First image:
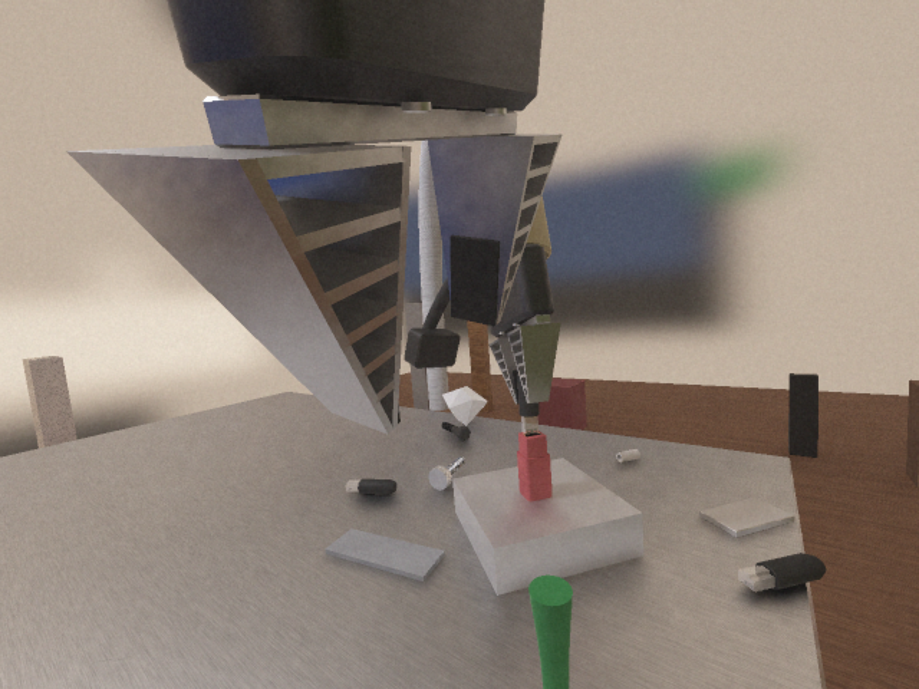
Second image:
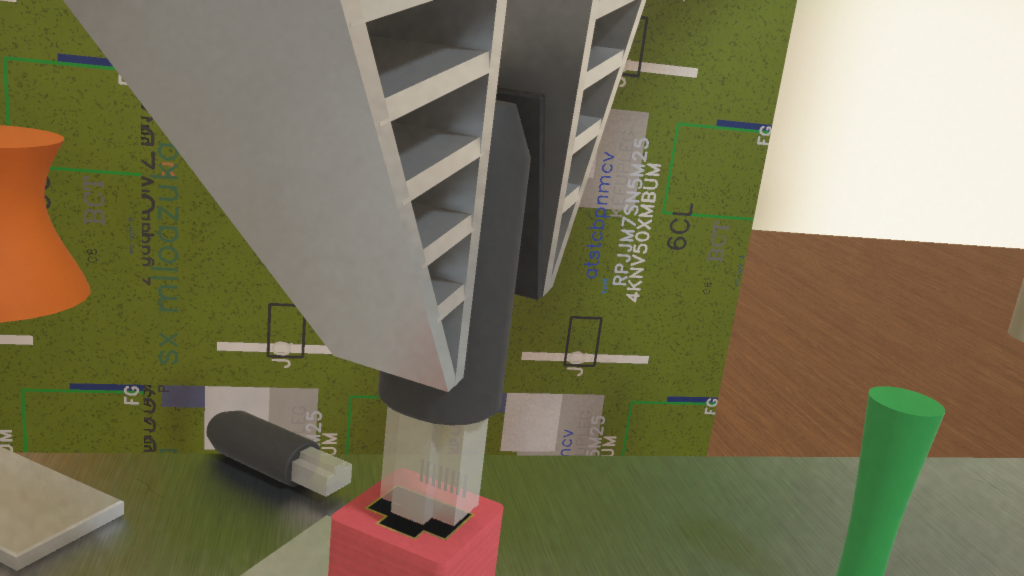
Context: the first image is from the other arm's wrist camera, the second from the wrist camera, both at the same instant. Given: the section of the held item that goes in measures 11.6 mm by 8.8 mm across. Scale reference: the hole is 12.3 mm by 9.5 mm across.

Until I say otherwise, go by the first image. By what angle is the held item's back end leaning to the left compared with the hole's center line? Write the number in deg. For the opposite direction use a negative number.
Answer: -1
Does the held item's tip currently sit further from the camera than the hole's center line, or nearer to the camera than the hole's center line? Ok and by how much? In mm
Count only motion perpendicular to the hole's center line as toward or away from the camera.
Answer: Nearer, 0.5 mm
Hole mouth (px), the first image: [532, 434]
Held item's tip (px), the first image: [530, 432]
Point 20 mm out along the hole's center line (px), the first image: [530, 410]
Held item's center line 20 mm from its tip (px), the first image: [529, 408]
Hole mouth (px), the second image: [420, 511]
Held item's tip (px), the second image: [429, 502]
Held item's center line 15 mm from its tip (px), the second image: [439, 400]
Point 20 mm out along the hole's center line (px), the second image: [432, 377]
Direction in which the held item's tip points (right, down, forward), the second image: [-0.11, 0.96, 0.27]
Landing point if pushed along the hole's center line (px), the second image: [428, 514]
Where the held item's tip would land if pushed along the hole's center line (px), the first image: [530, 434]
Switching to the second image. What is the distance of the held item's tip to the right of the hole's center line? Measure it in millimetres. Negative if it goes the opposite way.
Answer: +1.1
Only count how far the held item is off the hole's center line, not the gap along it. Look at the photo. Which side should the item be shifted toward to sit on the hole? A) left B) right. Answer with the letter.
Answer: A
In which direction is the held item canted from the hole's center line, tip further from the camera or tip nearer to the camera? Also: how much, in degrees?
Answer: Nearer, 1 degree
